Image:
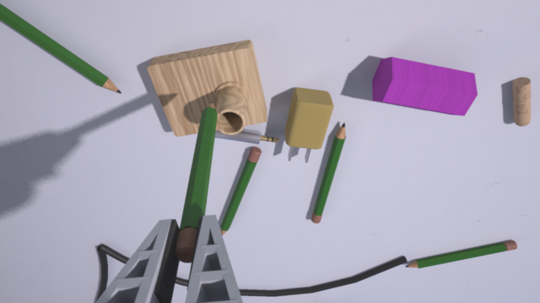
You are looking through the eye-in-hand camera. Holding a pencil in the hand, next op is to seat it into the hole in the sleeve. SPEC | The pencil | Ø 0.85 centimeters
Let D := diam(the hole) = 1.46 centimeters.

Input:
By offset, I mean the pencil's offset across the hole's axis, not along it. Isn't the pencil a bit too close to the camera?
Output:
Yes
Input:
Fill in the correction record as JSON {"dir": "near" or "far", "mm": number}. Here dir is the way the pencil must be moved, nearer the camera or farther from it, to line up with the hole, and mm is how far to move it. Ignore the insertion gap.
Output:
{"dir": "far", "mm": 12.8}
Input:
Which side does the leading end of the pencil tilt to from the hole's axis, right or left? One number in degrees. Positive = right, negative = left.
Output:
-1
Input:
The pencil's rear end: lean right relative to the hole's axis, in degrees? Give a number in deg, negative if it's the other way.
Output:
1
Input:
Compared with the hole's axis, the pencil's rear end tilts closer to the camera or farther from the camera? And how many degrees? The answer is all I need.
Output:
Closer, 1°
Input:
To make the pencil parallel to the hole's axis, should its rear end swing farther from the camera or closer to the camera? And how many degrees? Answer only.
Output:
Farther, 1°
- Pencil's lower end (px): [211, 102]
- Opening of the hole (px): [229, 122]
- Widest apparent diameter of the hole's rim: 25 px
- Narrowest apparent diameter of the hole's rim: 21 px
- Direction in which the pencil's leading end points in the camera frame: [-0.04, -0.61, 0.79]
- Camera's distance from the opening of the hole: 22.3 cm
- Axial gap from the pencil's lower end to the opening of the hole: 1.5 mm
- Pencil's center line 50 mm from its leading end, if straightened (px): [201, 159]
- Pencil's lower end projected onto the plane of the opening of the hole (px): [211, 100]
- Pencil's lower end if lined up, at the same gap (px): [229, 124]
